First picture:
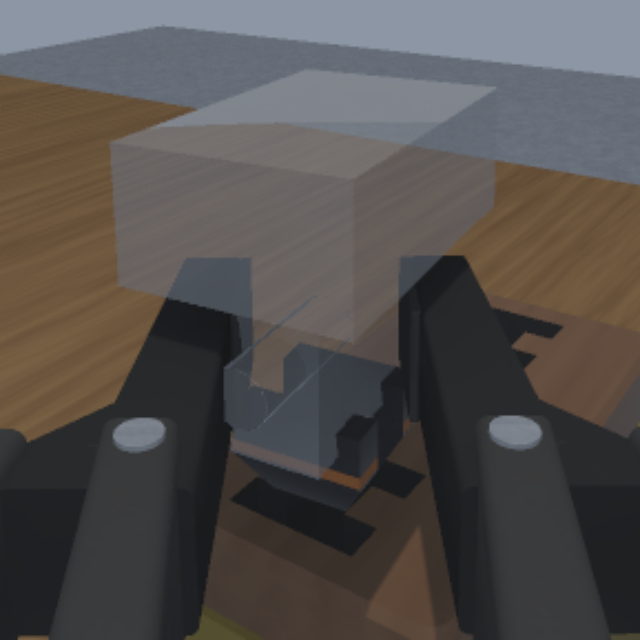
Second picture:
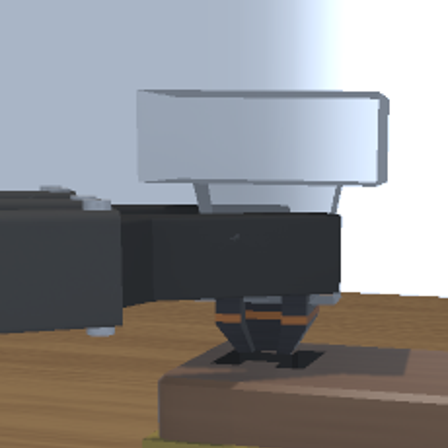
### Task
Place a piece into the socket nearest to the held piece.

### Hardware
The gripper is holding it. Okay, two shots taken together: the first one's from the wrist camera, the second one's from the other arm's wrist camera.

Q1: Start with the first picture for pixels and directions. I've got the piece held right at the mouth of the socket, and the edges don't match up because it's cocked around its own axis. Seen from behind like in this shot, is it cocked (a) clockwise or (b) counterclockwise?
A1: b
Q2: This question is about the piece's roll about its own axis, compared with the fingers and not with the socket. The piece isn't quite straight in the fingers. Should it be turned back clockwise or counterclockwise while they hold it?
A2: It should be turned back counterclockwise, 28 degrees.
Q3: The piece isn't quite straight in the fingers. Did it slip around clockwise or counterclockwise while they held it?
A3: It slipped around clockwise, 28 degrees.
